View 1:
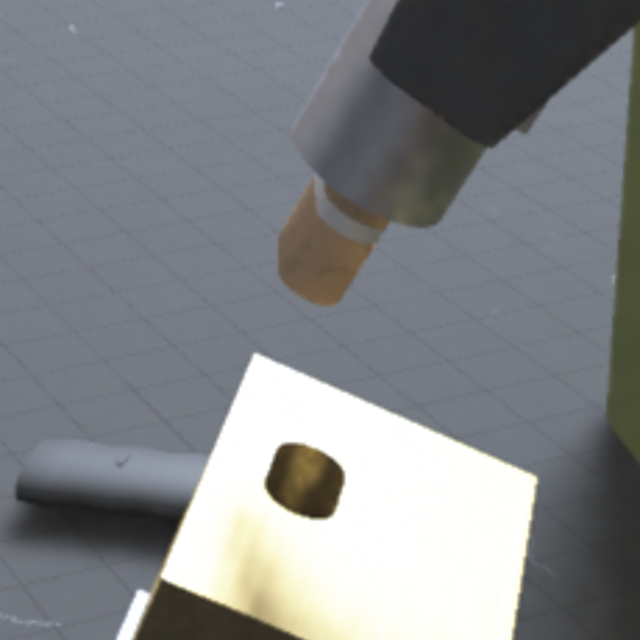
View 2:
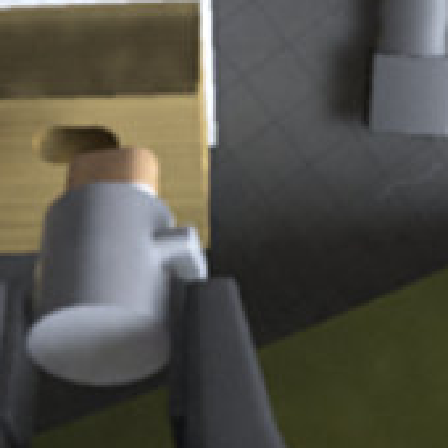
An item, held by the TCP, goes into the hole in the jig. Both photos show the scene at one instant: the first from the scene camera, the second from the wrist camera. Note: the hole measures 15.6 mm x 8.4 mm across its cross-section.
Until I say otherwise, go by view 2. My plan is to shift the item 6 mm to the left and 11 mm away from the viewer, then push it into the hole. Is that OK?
Not yet. Tilt the item's rear end 3° to the left and 7° toward the viewer, pivoting on its tip. Roll it 11° clockwise, as seen from its rear end. Then make that move, and slide it straight in.
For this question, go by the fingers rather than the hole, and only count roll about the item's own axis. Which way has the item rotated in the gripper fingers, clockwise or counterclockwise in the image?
Counterclockwise
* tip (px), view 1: [307, 270]
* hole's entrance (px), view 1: [305, 480]
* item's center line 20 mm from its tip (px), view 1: [403, 113]
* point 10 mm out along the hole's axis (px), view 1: [341, 403]
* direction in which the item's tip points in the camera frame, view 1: [-0.47, 0.74, 0.48]
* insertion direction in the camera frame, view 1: [-0.36, 0.78, 0.51]
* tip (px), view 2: [112, 166]
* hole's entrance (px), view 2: [76, 145]
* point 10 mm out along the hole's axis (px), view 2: [70, 179]
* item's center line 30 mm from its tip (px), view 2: [101, 317]
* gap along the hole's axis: 18 mm
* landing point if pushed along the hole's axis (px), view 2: [121, 103]
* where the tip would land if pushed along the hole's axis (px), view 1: [244, 411]
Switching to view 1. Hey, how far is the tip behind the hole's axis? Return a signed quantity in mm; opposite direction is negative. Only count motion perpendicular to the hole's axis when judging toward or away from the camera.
8
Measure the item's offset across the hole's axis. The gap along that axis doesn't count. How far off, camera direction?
8 mm too far from the camera.
